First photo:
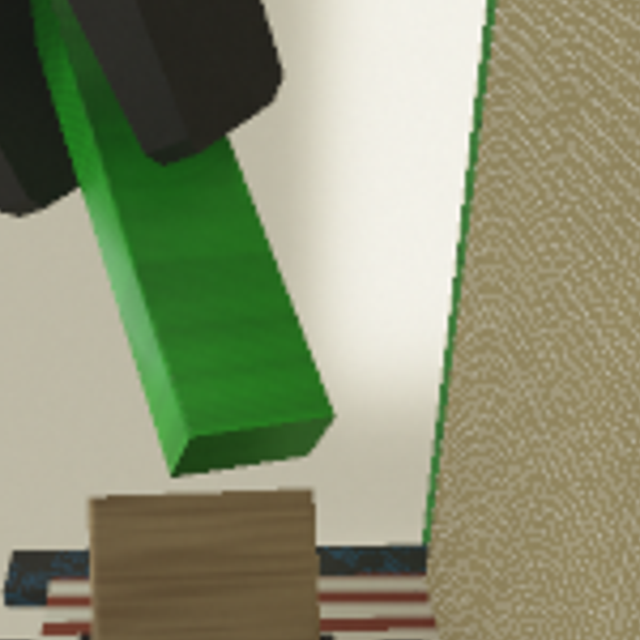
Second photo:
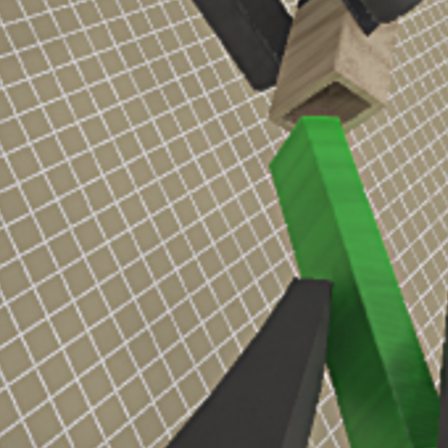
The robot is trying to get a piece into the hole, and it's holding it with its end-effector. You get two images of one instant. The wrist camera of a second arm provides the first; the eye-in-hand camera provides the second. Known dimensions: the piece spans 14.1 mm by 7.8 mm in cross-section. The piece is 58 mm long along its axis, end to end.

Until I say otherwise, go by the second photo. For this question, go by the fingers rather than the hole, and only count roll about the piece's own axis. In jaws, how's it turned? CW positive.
+28°

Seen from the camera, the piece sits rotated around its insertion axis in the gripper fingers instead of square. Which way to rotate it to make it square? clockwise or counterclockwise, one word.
counterclockwise

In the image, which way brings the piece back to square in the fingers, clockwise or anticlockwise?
anticlockwise

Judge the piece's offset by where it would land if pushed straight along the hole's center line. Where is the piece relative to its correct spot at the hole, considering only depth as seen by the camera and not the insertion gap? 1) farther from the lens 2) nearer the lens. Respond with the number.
1

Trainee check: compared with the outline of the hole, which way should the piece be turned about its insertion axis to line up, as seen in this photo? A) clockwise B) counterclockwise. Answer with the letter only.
A

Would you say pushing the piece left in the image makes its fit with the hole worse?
Yes

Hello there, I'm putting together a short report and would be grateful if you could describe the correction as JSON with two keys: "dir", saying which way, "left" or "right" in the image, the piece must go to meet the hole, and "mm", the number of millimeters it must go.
{"dir": "right", "mm": 2.8}

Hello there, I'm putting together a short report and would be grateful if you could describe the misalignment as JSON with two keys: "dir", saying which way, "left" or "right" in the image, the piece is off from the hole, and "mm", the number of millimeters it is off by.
{"dir": "left", "mm": 2.8}

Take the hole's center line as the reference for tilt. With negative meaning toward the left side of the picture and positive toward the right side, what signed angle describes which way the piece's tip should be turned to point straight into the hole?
+25°

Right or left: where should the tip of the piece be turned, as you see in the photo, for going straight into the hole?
right

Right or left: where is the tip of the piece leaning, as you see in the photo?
left
